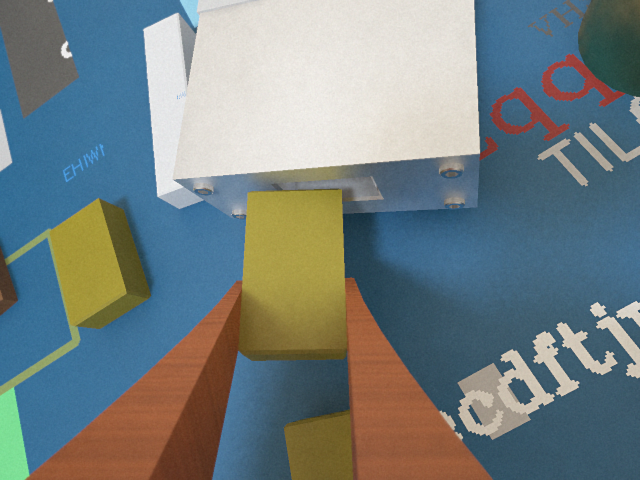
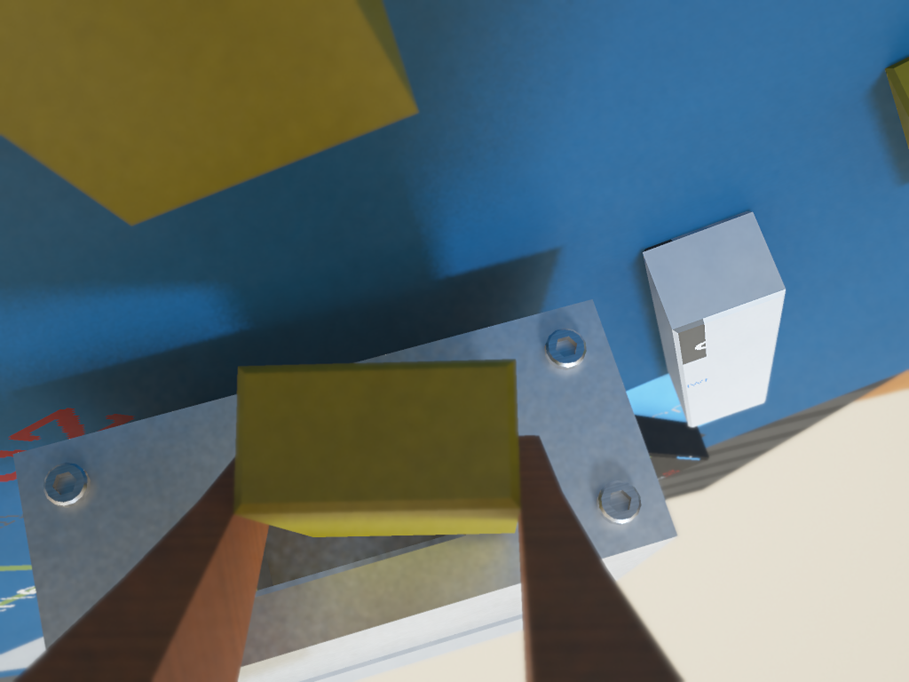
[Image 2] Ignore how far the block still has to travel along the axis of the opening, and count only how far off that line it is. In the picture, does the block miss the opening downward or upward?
It misses upward in the picture.
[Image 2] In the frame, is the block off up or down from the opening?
up
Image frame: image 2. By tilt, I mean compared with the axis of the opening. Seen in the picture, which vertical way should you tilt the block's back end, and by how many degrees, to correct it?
Up, 7°
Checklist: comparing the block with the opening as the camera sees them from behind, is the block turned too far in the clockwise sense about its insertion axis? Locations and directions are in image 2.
Yes
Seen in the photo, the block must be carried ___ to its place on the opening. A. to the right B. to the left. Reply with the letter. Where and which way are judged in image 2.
B
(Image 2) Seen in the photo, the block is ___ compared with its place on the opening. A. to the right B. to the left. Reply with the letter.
A
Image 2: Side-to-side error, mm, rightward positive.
8 mm
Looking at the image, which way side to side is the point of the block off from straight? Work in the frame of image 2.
Right
